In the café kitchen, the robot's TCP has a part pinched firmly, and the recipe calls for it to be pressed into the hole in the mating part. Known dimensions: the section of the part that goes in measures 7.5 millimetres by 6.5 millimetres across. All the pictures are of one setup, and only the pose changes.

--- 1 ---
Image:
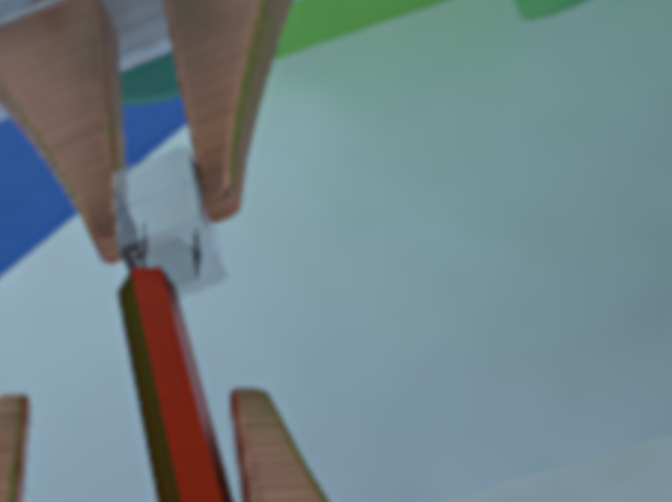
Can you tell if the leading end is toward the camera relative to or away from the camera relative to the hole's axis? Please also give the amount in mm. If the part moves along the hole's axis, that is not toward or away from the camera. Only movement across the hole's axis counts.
away, 1.2 mm

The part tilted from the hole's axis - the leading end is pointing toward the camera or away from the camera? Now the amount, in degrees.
toward, 1°

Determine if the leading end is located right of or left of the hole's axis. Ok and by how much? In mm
left, 3.7 mm
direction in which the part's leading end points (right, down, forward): [-0.13, -0.41, 0.90]

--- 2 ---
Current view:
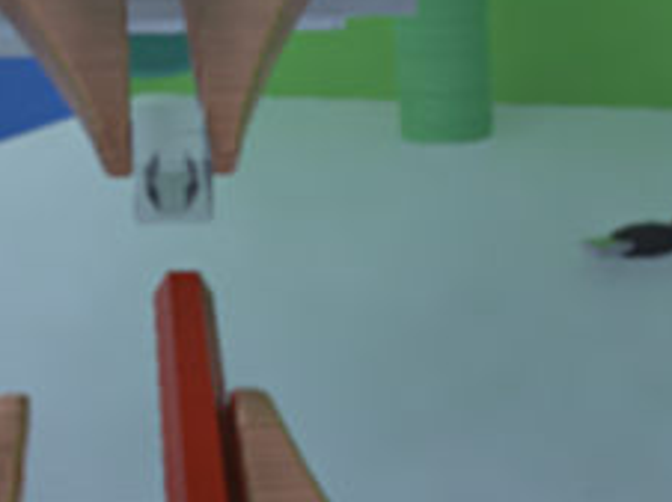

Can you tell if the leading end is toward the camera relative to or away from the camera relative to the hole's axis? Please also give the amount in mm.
0.0 mm

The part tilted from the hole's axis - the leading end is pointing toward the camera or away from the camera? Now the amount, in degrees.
0°

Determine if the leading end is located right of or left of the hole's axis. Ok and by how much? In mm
0.0 mm
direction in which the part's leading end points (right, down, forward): [-0.04, -0.39, 0.92]

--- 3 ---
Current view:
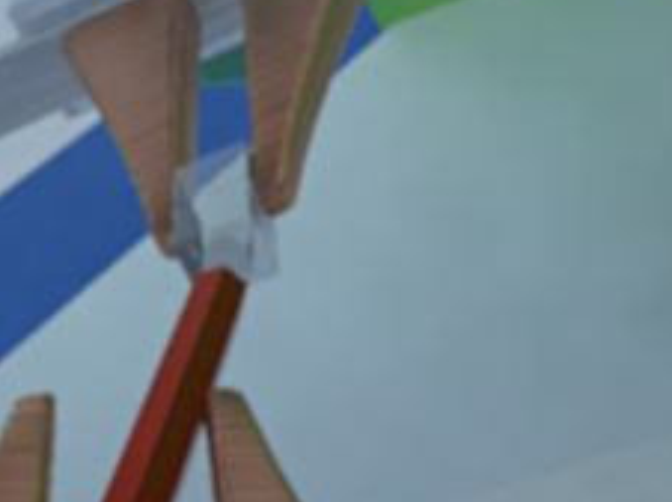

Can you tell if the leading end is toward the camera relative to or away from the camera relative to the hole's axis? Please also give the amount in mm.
toward, 1.3 mm

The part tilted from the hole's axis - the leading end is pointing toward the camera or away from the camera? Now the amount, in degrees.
away, 1°

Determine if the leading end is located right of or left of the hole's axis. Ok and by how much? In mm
left, 0.5 mm
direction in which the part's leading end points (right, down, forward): [0.22, -0.41, 0.89]

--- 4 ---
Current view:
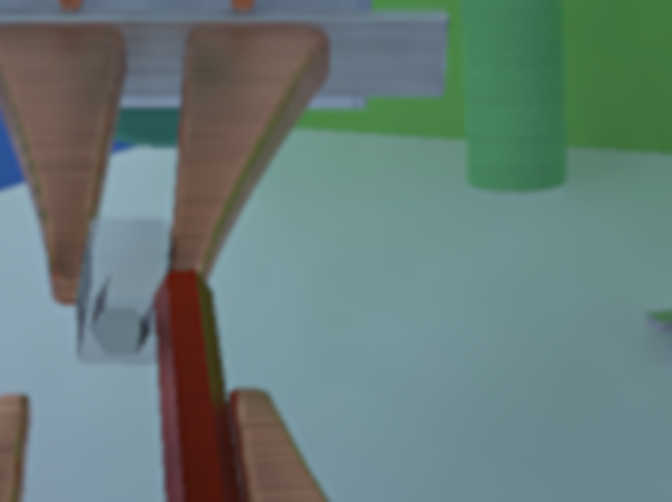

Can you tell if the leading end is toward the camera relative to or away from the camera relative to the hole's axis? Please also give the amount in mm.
toward, 7.3 mm

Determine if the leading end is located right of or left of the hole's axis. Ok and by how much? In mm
right, 7.4 mm
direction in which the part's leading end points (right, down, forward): [-0.04, -0.39, 0.92]

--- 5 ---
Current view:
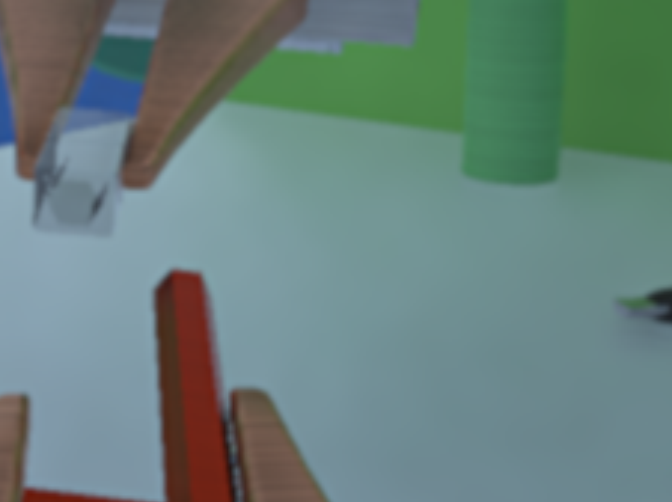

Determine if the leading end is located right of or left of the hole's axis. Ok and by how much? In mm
right, 16.5 mm
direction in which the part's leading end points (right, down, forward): [-0.04, -0.39, 0.92]

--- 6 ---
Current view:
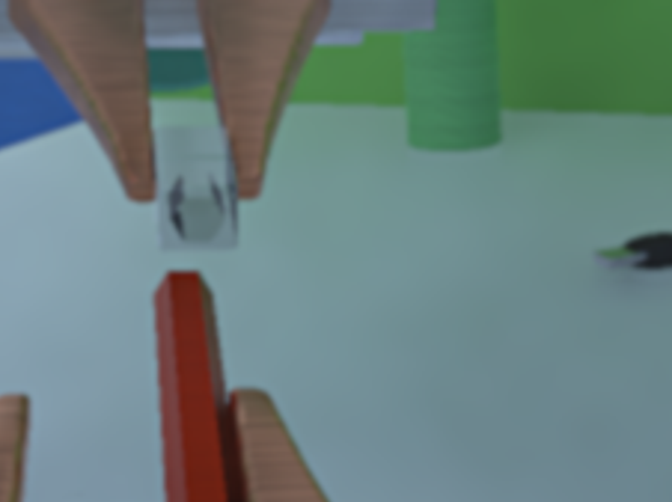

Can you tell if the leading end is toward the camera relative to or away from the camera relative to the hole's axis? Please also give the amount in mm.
toward, 2.4 mm

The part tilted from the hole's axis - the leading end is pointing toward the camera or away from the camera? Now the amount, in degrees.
0°

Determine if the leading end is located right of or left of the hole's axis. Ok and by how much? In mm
left, 3.1 mm
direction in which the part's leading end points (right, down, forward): [-0.04, -0.39, 0.92]

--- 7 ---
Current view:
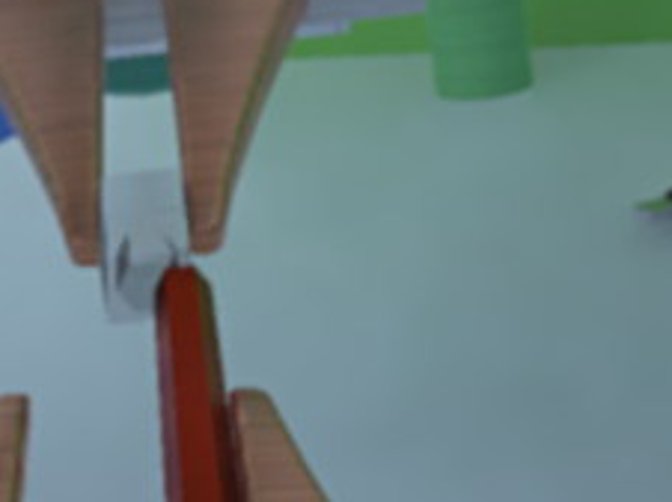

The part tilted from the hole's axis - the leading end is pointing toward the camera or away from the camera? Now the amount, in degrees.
away, 1°

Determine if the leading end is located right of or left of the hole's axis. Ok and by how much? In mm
right, 4.2 mm
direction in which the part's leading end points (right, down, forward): [-0.04, -0.41, 0.91]
